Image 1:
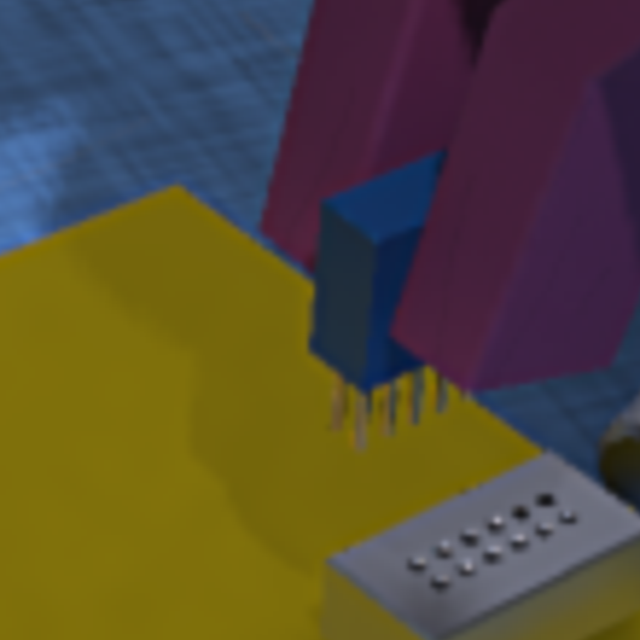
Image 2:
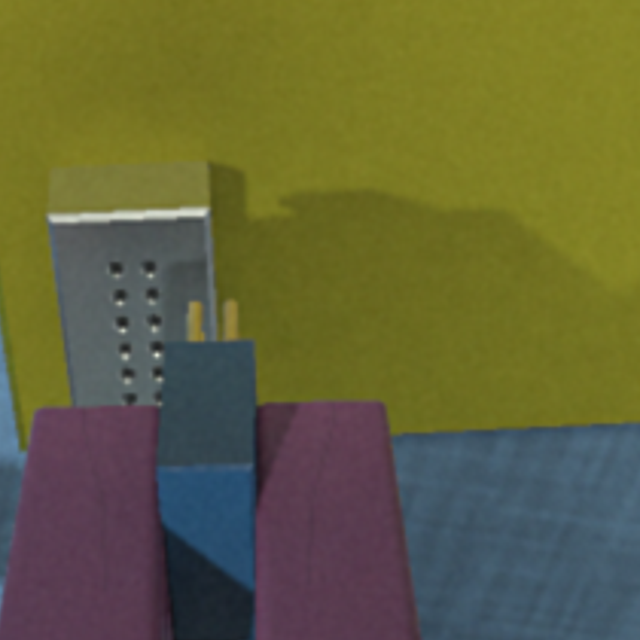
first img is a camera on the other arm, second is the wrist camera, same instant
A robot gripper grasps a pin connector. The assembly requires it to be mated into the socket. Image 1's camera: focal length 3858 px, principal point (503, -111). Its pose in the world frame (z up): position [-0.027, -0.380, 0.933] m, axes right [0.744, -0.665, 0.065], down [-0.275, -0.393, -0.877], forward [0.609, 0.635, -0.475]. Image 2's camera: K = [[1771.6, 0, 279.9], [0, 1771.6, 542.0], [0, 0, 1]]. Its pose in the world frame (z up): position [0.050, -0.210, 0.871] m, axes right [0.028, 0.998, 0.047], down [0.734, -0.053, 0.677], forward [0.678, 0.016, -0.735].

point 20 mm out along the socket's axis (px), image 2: (136, 502)
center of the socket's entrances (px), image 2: (139, 336)
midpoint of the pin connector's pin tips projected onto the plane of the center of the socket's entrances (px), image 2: (214, 298)
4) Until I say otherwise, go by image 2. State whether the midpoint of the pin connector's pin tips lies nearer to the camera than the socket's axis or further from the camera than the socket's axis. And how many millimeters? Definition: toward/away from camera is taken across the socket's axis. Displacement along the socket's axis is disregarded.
nearer, 4 mm
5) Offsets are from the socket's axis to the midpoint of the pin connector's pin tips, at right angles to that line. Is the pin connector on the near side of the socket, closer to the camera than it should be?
Yes
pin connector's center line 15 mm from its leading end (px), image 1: (431, 238)
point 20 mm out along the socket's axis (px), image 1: (512, 317)
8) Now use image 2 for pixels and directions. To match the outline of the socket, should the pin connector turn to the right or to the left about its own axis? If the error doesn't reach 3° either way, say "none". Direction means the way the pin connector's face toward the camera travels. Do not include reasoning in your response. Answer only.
none
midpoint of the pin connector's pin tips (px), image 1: (414, 405)
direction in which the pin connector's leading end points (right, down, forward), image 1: [-0.09, 0.86, 0.50]
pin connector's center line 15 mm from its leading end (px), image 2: (212, 512)
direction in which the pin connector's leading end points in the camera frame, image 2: [0.00, -0.68, 0.74]
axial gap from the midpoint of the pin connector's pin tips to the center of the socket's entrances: 10 mm
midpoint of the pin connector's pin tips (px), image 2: (217, 377)
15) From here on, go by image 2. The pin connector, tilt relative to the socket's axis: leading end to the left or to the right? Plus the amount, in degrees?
right, 2°
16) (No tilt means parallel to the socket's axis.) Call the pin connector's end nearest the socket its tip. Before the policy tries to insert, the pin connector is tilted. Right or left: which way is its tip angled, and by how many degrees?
Right, 2 degrees
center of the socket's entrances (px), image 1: (494, 541)
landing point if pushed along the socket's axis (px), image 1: (407, 516)
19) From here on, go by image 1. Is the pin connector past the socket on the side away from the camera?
Yes
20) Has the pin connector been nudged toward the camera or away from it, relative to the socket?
Away from it
